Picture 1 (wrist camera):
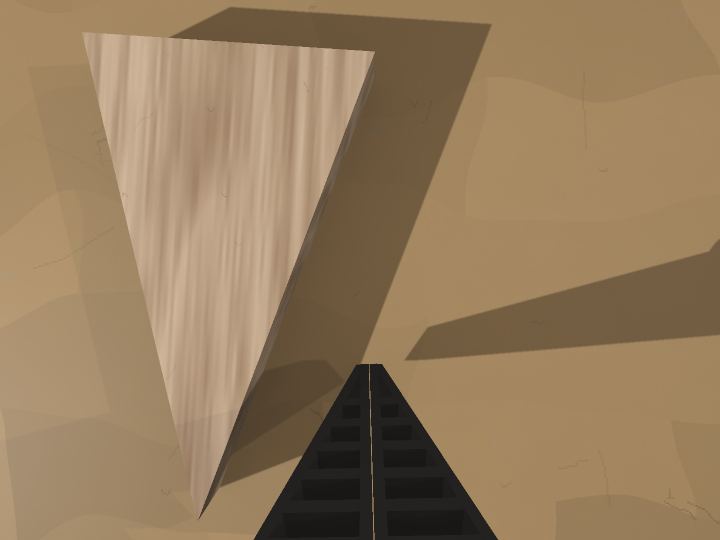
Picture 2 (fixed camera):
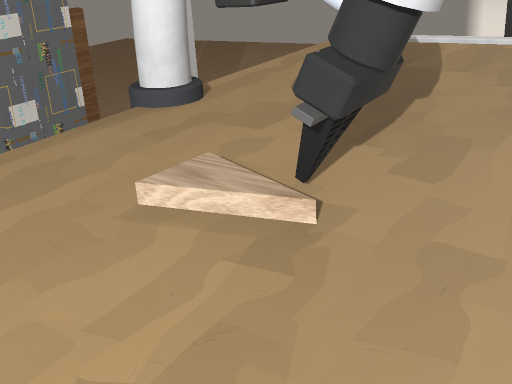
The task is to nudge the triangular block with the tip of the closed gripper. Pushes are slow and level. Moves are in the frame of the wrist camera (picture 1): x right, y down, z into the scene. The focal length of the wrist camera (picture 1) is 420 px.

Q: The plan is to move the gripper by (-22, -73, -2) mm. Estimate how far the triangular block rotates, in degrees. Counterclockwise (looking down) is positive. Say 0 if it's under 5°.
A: 19
